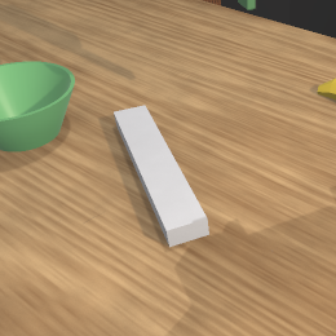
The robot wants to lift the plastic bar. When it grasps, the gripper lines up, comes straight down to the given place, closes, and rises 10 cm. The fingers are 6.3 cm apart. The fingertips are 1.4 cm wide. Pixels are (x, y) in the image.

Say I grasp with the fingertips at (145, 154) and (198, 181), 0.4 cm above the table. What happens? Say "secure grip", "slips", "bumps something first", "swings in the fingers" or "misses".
bumps something first
